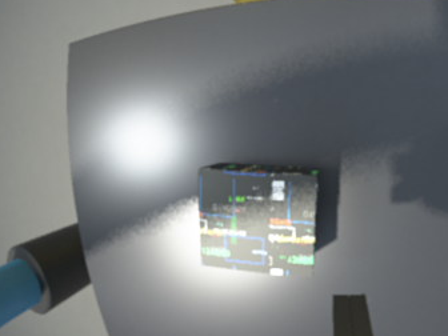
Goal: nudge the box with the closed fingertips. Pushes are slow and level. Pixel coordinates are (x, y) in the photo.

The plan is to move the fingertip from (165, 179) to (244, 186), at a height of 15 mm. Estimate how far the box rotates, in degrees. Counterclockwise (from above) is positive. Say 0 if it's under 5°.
-14
